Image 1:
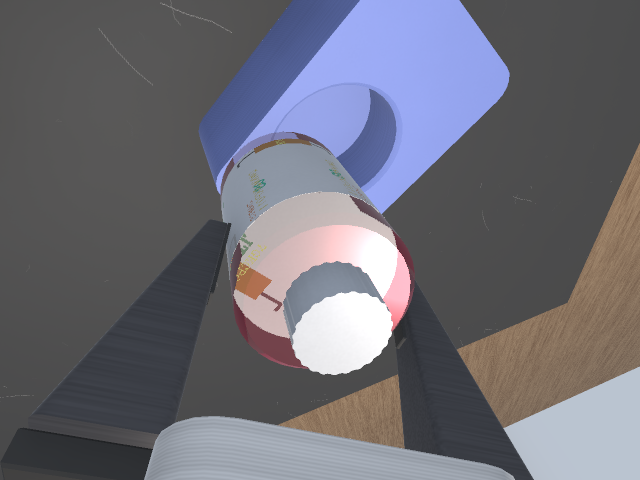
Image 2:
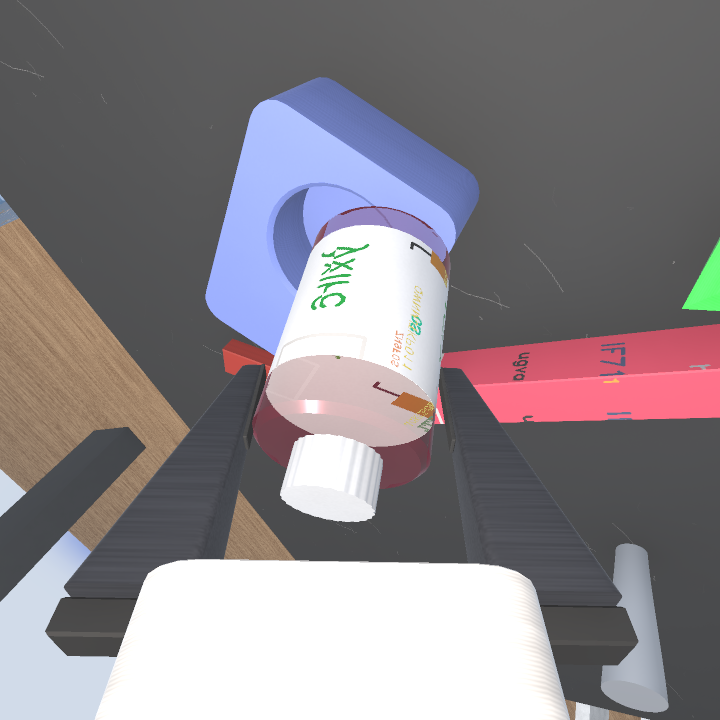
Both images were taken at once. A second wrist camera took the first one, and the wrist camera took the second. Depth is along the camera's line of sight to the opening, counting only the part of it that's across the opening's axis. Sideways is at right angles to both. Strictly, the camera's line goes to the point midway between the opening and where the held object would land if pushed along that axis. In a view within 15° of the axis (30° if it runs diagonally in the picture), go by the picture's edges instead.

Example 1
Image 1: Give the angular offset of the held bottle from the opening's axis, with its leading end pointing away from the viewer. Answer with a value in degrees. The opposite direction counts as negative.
18.0

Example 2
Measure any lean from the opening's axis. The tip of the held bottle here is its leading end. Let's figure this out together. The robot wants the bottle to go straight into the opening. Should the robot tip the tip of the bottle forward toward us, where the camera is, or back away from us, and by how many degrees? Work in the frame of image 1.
Forward toward us, 18.0 degrees.
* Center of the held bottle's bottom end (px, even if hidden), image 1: (282,191)
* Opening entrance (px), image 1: (337,151)
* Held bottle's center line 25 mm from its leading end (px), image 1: (295,221)
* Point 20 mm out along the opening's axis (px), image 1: (357,182)
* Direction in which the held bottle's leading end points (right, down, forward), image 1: [-0.23, -0.46, 0.86]
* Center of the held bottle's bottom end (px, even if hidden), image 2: (381,260)
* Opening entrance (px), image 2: (332,258)
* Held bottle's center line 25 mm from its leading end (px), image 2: (368,319)
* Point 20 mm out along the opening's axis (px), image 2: (308,285)
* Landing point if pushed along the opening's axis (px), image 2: (394,242)
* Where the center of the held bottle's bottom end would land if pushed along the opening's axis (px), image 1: (272,170)

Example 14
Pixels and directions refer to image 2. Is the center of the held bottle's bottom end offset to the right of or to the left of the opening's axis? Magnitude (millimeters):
13 mm right

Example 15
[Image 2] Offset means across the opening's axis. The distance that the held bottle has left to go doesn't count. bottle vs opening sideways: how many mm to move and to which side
13 mm, left
